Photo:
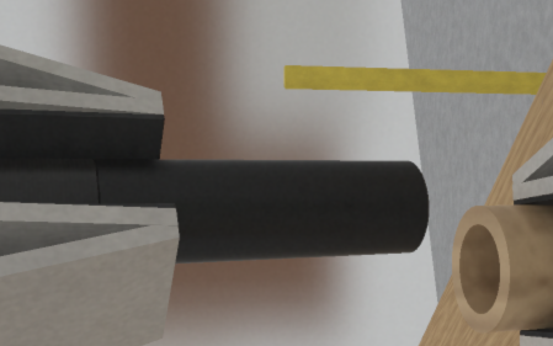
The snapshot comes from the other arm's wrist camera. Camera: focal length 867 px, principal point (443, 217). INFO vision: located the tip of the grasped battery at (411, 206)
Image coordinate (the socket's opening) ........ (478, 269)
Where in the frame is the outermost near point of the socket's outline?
(500, 270)

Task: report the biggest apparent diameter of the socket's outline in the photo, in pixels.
90 px

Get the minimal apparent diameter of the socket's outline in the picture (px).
40 px

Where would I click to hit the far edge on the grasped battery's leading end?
(393, 208)

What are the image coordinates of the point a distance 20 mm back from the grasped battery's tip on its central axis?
(236, 210)

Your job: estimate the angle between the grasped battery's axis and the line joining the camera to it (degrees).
65°

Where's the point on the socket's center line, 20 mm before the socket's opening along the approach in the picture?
(320, 275)

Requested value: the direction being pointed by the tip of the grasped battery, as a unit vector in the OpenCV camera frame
[0.89, -0.02, 0.45]

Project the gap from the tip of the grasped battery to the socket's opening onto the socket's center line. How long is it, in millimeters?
10.1 mm

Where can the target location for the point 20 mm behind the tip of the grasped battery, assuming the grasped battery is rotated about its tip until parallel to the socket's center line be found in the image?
(234, 208)

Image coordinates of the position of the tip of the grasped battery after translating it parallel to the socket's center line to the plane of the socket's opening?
(489, 206)

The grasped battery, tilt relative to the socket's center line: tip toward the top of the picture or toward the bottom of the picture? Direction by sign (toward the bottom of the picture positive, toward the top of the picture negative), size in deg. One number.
-1

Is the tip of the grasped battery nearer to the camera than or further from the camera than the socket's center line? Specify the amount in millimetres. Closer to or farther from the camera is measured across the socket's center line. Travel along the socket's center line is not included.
Nearer, 3.2 mm

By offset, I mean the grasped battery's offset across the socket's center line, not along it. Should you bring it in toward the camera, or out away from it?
Out away from it

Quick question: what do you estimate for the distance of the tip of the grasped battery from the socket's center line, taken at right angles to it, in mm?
8.2 mm
